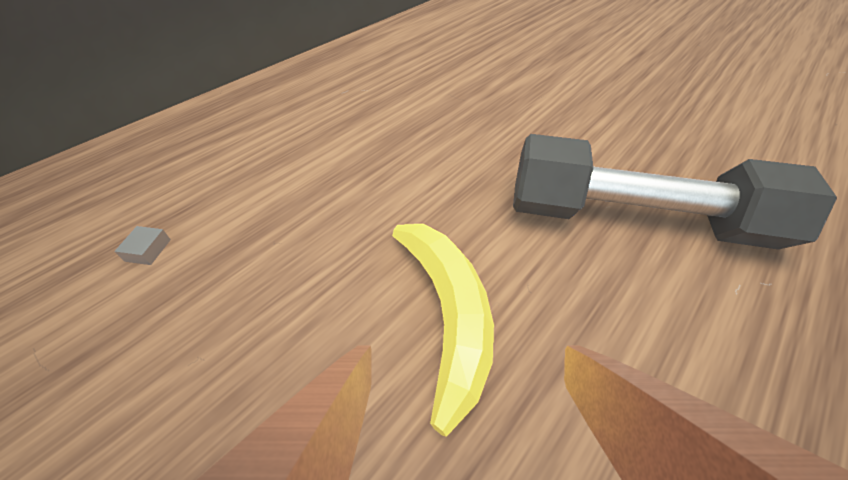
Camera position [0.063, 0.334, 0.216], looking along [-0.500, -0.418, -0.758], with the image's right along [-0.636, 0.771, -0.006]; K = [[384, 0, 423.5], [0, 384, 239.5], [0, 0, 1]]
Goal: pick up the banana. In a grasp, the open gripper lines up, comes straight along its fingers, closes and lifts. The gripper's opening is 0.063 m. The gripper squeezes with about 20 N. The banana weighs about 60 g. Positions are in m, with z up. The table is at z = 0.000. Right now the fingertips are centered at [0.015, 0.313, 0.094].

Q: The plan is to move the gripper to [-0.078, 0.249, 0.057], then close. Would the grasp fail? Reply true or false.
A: true

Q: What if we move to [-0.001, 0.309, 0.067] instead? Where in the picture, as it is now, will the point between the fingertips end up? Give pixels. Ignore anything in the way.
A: [478, 356]

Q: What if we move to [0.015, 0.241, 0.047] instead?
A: [343, 315]
